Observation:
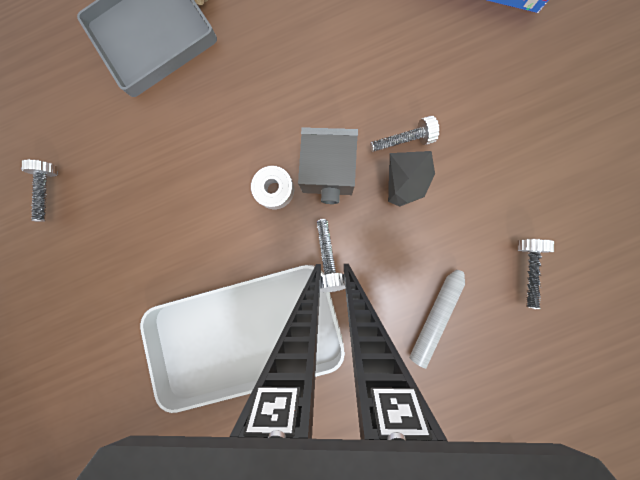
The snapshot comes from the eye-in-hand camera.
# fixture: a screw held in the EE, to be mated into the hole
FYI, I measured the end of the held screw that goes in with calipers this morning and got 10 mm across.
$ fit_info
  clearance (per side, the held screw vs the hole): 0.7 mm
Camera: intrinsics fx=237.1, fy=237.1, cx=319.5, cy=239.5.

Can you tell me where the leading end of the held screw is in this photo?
(322, 221)
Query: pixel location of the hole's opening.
(330, 202)
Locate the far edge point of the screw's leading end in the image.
(322, 223)
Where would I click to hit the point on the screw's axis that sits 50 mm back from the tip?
(330, 277)
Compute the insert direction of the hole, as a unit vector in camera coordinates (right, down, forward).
[0.06, -1.00, 0.06]
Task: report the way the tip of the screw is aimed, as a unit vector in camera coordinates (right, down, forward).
[-0.13, -0.91, 0.38]
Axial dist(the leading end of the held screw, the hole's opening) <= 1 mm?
No
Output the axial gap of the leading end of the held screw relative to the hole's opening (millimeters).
16.2 mm
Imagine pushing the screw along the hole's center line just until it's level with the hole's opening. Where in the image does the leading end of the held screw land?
(323, 203)
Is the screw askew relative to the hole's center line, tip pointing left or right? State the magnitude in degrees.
Left, 11°
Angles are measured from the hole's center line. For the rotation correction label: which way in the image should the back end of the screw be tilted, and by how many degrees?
Left, 11°
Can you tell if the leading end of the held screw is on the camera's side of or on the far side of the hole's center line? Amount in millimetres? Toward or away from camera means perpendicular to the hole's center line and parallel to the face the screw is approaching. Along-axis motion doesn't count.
Unclear from this view: somewhere between 8.0 mm to the camera's side and 8.0 mm to the far side. I'd look again from closer, or from another side.
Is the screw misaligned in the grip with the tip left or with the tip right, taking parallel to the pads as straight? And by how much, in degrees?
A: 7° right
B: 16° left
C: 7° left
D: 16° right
C
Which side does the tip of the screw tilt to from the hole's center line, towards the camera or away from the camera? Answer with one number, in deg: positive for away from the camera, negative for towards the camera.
19
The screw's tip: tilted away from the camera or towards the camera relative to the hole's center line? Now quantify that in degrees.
Away, 19°
